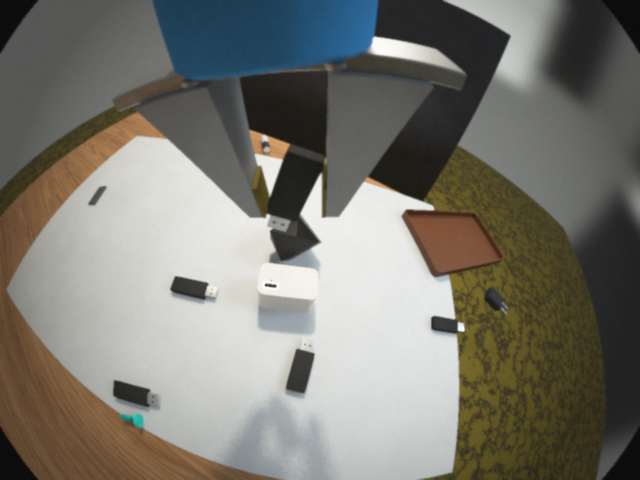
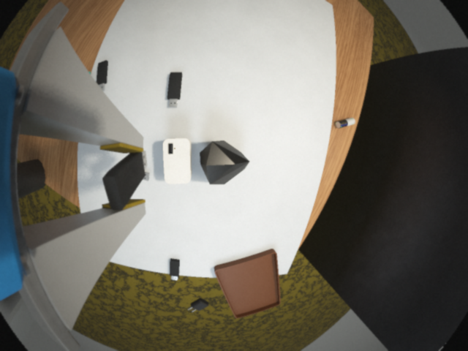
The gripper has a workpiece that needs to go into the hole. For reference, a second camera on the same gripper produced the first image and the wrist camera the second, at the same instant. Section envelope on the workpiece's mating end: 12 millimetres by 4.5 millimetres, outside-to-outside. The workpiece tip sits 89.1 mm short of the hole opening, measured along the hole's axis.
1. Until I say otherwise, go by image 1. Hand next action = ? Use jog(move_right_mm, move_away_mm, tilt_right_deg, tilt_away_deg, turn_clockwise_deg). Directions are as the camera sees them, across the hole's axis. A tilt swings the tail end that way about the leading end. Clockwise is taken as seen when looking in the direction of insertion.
jog(-1.2, 5.2, -11, 0, 0)
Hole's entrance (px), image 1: (270, 285)
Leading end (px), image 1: (276, 226)
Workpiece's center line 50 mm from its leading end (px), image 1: (304, 160)
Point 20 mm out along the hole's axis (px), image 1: (271, 275)
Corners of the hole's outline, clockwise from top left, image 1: (264, 282), (277, 284), (277, 288), (263, 287)
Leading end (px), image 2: (143, 158)
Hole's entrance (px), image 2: (170, 148)
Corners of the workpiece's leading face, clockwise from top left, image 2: (140, 150), (145, 150), (147, 165), (142, 166)
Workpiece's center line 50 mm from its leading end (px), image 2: (115, 190)
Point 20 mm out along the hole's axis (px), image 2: (167, 149)
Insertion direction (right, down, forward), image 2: [-0.20, -0.21, 0.96]
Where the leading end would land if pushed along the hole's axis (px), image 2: (166, 150)
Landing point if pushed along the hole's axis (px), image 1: (271, 290)
